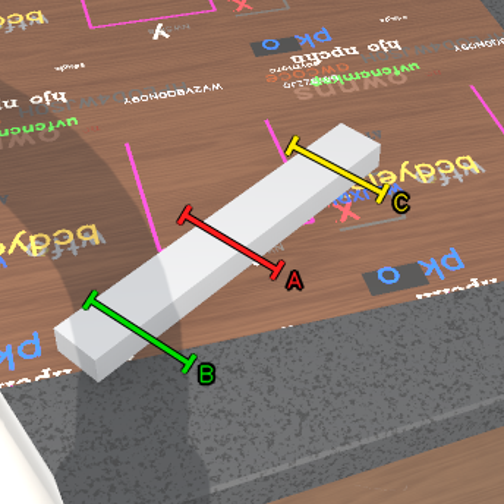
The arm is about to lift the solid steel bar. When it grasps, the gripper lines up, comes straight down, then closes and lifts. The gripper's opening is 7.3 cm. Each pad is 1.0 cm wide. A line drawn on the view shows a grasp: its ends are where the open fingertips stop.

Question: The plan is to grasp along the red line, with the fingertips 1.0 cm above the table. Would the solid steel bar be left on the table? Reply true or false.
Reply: false
